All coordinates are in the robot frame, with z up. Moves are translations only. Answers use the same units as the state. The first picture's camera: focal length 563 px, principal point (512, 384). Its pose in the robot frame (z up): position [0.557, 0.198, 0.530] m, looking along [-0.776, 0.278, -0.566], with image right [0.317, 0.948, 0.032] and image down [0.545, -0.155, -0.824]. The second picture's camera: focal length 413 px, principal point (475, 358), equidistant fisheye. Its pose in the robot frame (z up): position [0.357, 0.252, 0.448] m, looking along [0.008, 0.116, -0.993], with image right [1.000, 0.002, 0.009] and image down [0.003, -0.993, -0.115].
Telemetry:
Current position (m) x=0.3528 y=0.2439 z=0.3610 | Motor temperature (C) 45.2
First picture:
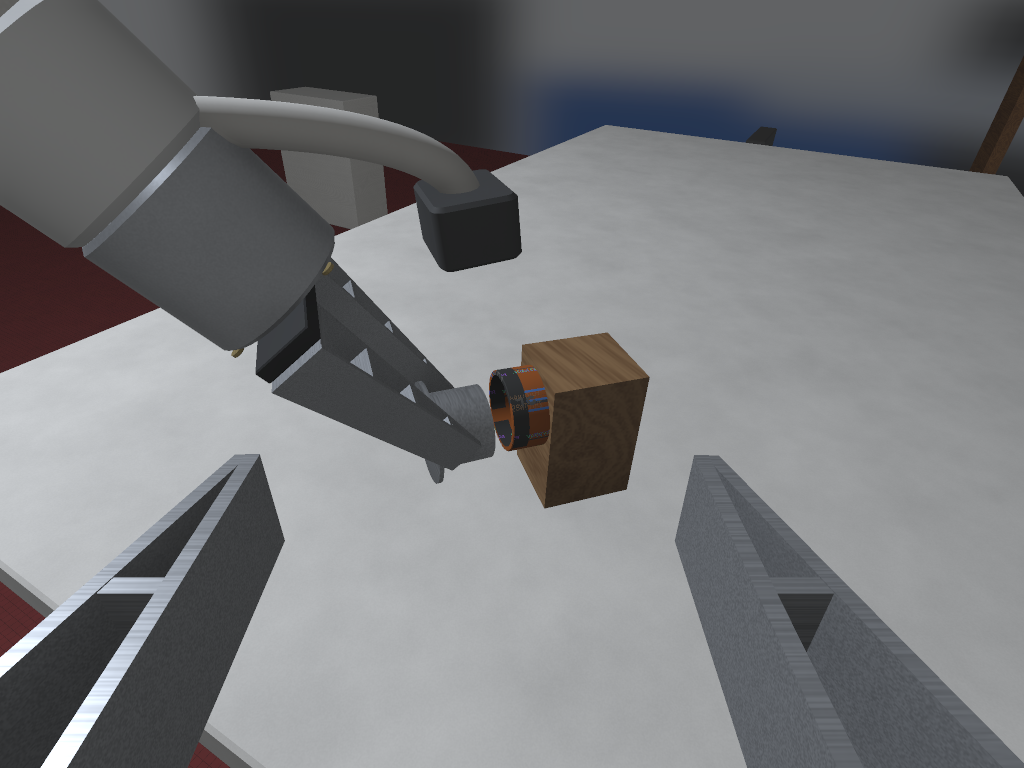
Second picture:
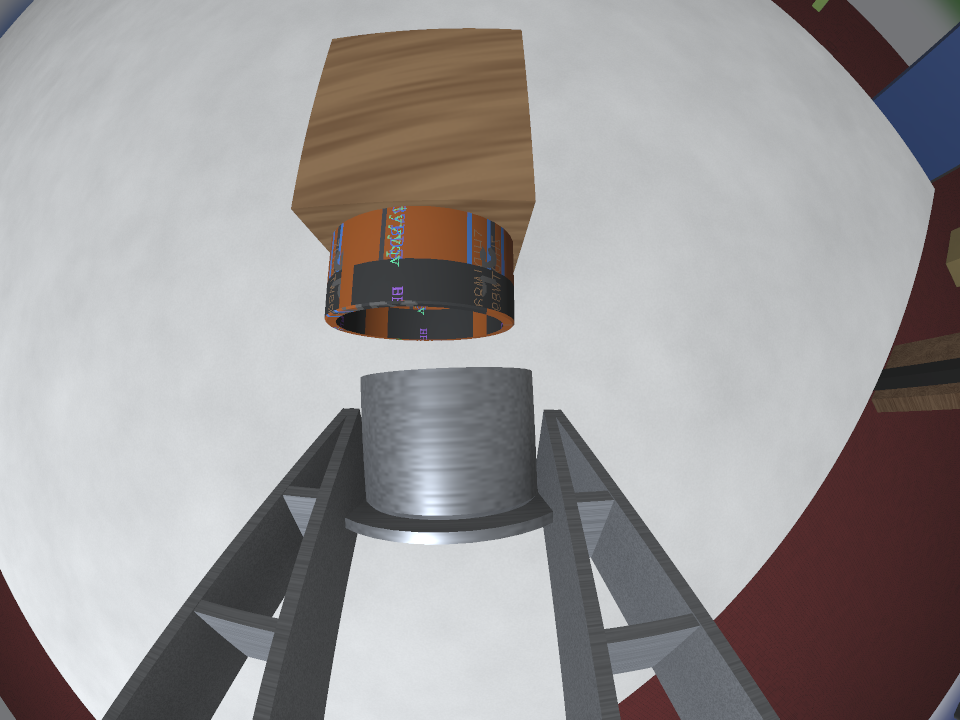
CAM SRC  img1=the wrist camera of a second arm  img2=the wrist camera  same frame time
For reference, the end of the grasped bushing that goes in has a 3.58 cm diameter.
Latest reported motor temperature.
45.2 C
